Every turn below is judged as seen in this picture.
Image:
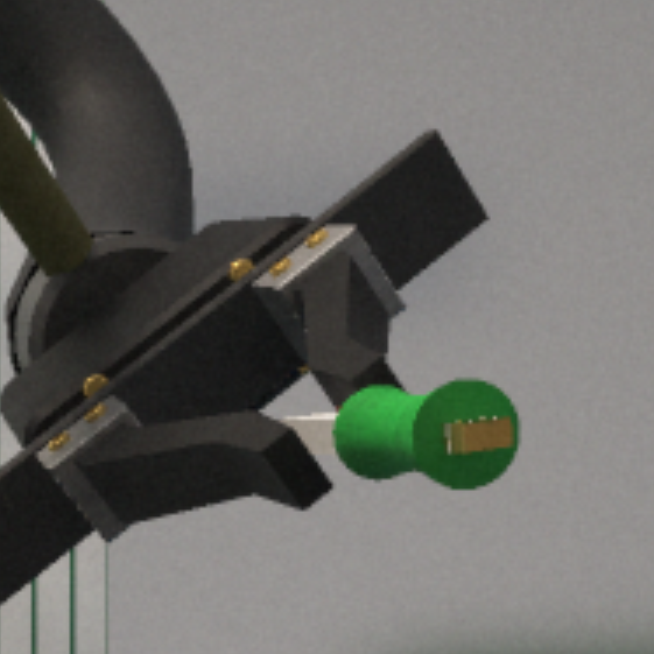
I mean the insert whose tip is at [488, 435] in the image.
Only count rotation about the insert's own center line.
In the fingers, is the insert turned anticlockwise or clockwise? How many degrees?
30.6° clockwise
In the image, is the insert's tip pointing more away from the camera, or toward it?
Toward
